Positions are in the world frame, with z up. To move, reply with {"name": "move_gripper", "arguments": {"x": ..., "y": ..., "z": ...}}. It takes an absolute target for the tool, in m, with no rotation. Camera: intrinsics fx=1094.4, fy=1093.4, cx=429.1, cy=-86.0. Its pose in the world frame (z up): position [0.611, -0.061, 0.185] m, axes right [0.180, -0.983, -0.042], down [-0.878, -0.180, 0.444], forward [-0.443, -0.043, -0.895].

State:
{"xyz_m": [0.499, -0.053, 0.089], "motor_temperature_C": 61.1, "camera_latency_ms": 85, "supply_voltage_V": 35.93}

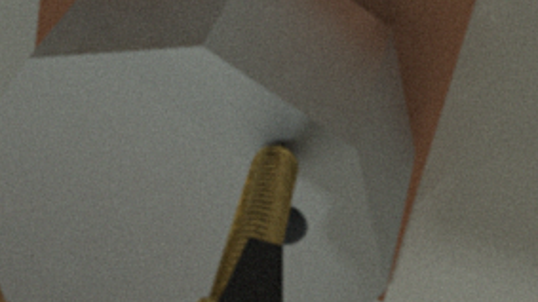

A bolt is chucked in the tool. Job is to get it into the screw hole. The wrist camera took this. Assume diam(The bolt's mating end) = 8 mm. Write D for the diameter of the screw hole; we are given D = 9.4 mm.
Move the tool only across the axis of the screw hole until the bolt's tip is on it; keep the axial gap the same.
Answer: {"name": "move_gripper", "arguments": {"x": 0.486, "y": -0.055, "z": 0.089}}

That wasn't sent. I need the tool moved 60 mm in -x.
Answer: {"name": "move_gripper", "arguments": {"x": 0.439, "y": -0.053, "z": 0.089}}
